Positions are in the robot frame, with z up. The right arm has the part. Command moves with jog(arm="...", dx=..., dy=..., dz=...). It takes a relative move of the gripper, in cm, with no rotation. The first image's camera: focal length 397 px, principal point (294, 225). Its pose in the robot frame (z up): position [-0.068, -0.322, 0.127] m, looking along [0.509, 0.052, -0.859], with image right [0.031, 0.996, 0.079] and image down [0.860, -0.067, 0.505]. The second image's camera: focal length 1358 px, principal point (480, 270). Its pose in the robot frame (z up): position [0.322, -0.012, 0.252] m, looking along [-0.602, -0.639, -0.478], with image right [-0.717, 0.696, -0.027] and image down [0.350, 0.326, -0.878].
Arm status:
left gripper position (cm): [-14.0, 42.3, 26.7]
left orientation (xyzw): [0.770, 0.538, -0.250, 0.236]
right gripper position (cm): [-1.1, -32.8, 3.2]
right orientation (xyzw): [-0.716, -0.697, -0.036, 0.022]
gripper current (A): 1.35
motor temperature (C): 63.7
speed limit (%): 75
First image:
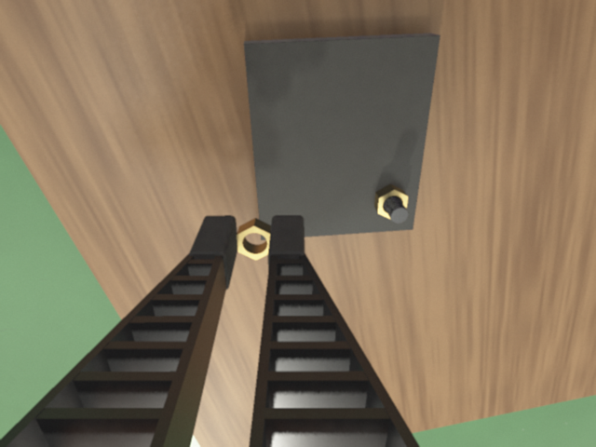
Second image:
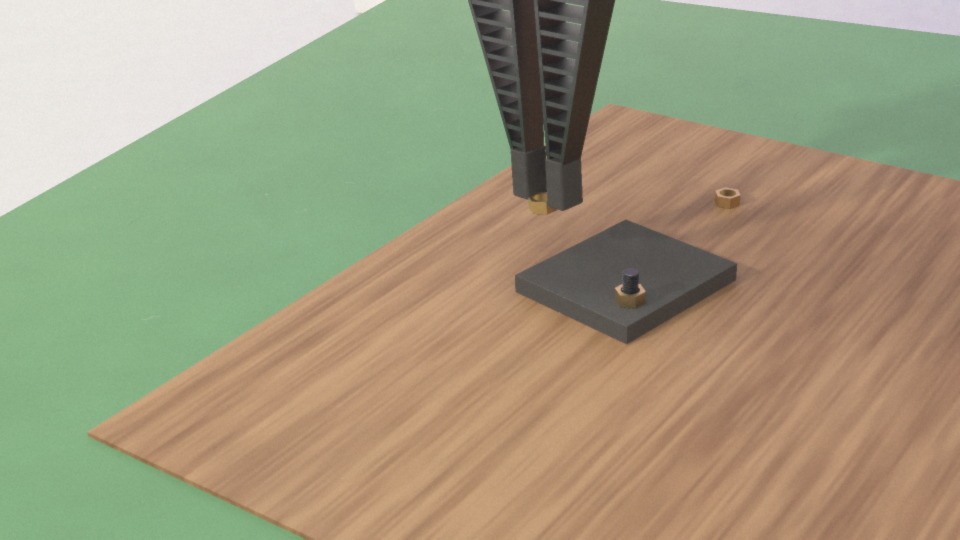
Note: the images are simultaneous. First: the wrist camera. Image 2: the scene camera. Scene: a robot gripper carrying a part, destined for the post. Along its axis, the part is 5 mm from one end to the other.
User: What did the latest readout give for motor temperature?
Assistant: 63.7 C
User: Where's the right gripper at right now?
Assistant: [-1.1, -32.8, 3.2]
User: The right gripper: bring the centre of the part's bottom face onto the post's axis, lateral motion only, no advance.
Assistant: jog(arm="right", dx=0.2, dy=4.5, dz=0.0)
